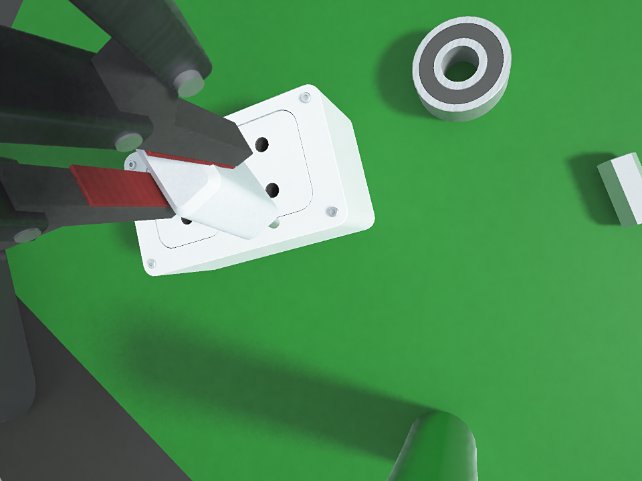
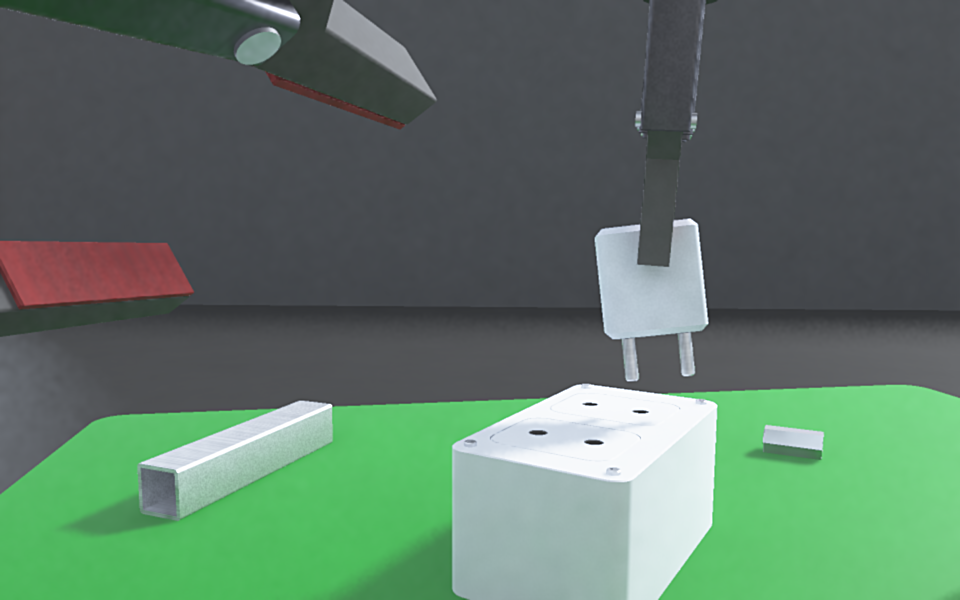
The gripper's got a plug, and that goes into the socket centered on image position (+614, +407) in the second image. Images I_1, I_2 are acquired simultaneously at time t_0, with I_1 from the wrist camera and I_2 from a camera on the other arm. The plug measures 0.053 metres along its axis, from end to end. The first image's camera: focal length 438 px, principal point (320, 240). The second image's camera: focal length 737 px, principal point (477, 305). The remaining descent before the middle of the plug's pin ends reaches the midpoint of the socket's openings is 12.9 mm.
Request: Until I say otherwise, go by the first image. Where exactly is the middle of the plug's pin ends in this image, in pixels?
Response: (261, 203)
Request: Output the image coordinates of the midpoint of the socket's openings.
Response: (266, 167)
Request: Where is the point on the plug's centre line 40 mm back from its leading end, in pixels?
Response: (196, 168)
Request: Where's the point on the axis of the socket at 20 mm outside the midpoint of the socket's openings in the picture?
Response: (241, 158)
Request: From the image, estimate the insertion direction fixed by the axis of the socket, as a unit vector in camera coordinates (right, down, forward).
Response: [0.34, 0.00, 0.94]
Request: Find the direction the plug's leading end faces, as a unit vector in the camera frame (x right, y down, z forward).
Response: [0.32, 0.17, 0.93]
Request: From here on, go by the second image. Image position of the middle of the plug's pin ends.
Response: (660, 377)
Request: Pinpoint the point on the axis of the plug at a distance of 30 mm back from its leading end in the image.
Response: (651, 291)
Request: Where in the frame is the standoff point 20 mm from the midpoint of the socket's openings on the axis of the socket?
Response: (616, 352)
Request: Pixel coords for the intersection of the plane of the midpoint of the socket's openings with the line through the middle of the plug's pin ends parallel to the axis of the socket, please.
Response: (659, 414)
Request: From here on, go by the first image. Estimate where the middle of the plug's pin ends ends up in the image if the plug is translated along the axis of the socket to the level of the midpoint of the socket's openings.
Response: (276, 206)
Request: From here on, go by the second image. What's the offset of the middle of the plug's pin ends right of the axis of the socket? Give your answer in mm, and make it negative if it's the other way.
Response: 15.3
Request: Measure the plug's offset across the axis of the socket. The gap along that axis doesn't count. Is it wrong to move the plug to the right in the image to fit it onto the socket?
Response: Yes
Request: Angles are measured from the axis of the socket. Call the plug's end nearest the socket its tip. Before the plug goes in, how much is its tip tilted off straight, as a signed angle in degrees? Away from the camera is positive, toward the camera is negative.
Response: -6°
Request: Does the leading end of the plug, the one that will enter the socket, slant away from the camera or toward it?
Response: toward
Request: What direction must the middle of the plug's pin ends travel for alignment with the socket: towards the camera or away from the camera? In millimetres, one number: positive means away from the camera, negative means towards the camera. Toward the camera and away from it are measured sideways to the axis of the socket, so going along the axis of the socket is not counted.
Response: 5.2
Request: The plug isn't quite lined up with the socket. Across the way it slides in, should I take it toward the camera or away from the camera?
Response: away
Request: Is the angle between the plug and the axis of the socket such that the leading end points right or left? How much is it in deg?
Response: right, 8°
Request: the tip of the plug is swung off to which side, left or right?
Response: right
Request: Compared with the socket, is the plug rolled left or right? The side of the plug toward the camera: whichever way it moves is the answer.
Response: right
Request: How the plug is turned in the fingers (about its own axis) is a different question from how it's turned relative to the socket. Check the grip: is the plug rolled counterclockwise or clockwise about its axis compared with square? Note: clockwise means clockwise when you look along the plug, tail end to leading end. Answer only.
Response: counterclockwise
